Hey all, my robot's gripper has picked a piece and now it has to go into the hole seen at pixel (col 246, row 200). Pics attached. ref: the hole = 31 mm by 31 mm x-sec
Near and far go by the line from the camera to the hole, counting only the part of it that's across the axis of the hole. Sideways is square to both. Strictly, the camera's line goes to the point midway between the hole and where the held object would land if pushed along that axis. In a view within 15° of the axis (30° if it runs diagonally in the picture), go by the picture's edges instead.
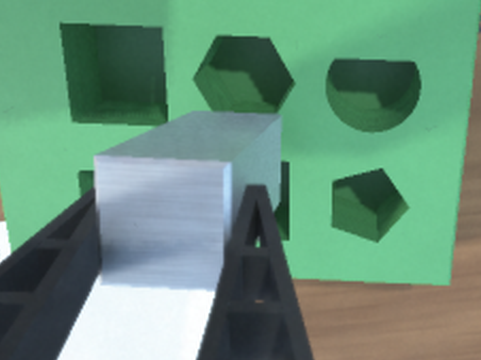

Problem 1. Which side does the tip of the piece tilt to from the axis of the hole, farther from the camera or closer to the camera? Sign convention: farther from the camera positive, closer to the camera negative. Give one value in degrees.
8
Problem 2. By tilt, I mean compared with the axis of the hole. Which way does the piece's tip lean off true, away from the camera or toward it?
Away
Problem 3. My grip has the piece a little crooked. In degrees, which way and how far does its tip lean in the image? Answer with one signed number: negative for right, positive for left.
-5°
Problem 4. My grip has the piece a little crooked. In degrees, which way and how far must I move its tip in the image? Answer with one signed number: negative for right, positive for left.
5°
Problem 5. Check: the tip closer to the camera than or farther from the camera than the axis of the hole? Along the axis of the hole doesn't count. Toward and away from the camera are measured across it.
closer
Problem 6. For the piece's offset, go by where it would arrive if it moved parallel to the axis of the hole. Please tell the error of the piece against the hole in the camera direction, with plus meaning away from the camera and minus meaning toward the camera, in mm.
-18.9 mm
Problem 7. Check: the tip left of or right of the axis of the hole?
left
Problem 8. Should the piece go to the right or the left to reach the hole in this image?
The right
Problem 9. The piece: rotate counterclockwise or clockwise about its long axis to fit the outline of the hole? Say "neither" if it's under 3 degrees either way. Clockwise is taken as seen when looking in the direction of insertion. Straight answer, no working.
neither
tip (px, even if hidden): (238, 155)
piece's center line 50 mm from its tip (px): (201, 190)
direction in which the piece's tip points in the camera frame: [0.05, -0.23, 0.97]
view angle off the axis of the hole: 25 degrees
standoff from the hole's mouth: 11.1 mm
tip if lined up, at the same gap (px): (241, 213)
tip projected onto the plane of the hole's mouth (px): (243, 144)
